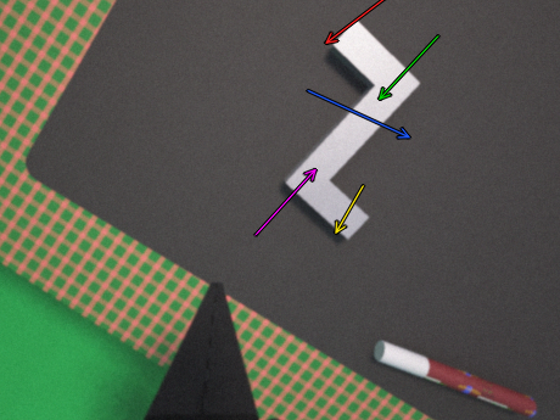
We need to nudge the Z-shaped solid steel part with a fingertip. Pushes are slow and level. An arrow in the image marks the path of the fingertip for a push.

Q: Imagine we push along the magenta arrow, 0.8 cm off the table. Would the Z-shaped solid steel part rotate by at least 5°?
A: No.
